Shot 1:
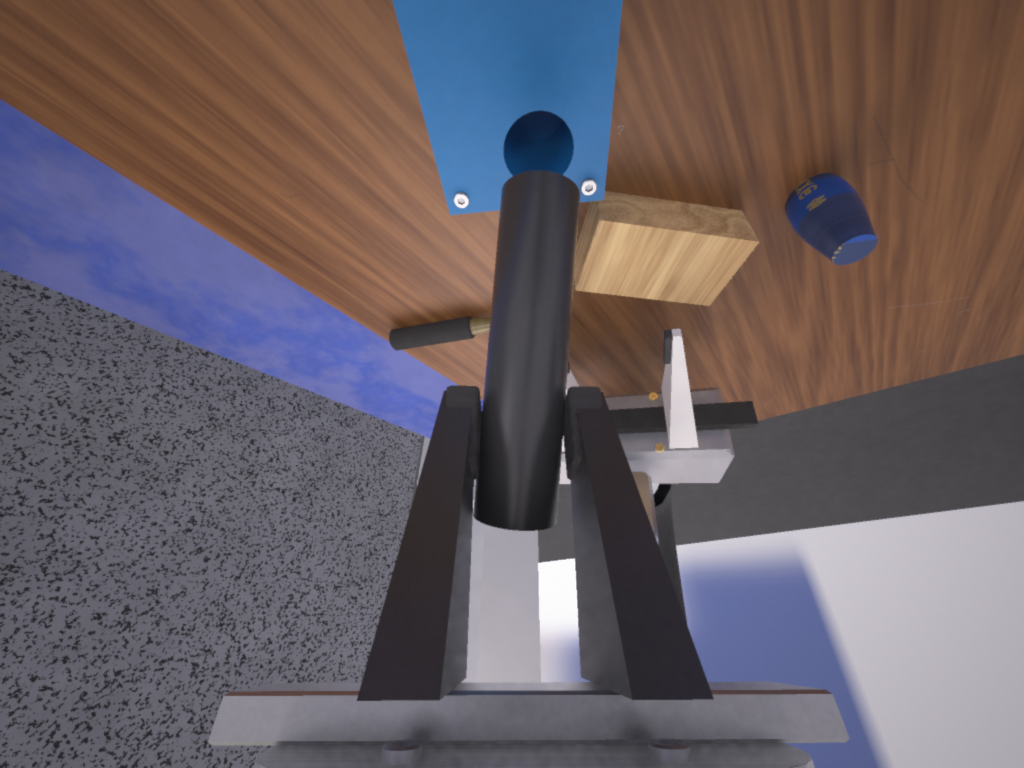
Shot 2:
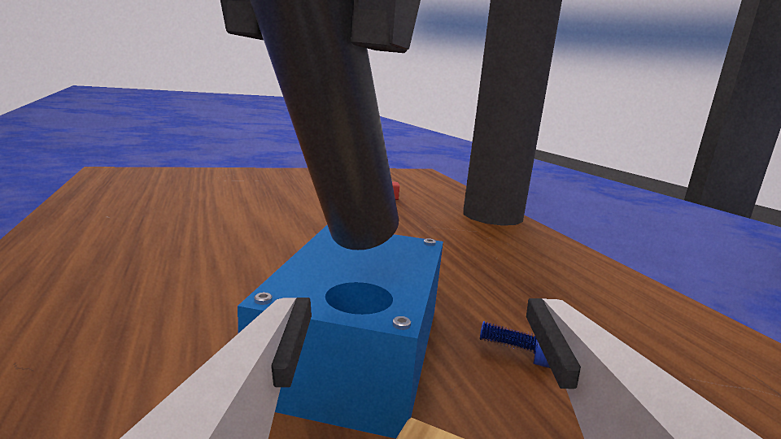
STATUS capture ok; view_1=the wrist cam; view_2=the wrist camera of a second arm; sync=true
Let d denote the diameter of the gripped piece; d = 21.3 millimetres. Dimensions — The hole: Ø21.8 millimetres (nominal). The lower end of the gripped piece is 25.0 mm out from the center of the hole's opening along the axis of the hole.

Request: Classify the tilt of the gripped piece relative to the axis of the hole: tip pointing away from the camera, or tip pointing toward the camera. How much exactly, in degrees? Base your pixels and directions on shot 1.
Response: toward, 29°
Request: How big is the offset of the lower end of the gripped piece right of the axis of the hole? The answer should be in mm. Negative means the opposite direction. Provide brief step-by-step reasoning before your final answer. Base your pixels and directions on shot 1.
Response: Tip at (540, 195), hole at (538, 151)
Gap along the axis ≈ 25.0 mm
Pushed straight in, it lands at (538, 151)
Its miss has a component of 0.0 px right
Scale that way ≈ 3.26 px/mm
Offset = 0.0 / 3.26 = 0.0 mm
So: 0.0
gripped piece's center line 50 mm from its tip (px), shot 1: (525, 378)
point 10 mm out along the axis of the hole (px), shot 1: (539, 167)
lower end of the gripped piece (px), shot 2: (364, 223)
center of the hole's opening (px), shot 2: (359, 297)
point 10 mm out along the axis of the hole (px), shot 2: (361, 268)
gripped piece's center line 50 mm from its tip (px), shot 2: (324, 70)
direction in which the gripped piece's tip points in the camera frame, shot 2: [0.14, 0.70, 0.70]
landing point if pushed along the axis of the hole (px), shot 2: (359, 297)
